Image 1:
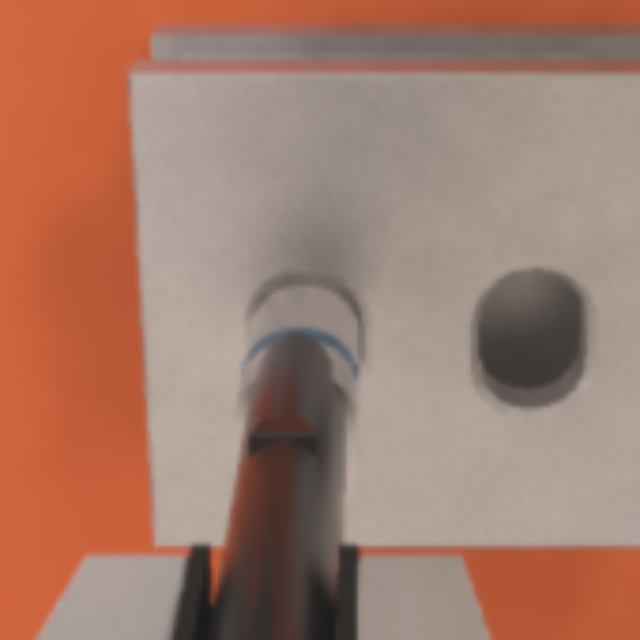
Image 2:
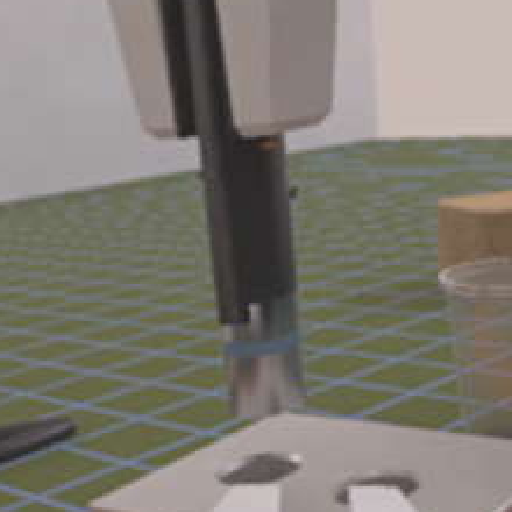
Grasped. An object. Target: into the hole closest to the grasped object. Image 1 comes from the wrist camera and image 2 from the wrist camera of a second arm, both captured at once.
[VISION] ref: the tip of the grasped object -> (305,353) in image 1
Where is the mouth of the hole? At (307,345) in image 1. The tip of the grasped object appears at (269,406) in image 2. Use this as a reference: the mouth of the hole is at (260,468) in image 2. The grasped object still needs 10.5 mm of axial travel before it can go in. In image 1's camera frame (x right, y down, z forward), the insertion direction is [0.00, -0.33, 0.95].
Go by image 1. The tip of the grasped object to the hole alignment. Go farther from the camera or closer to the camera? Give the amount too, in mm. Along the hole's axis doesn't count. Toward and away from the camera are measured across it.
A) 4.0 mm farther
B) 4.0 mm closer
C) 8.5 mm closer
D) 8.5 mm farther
A

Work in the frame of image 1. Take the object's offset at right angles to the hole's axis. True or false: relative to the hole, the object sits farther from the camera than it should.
False

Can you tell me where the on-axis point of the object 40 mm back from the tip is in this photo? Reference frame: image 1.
(282,578)

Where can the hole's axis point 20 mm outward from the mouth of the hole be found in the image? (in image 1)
(298,433)

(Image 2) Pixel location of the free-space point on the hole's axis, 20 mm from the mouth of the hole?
(248,359)

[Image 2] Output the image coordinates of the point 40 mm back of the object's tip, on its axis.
(246,171)

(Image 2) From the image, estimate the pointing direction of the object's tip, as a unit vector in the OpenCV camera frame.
[0.08, 0.92, 0.39]

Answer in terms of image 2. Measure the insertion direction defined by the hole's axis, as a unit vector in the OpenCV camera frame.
[0.08, 0.92, 0.39]

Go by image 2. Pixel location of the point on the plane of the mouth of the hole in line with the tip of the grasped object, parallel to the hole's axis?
(274,462)

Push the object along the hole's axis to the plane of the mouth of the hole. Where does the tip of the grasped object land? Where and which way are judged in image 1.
(309,311)
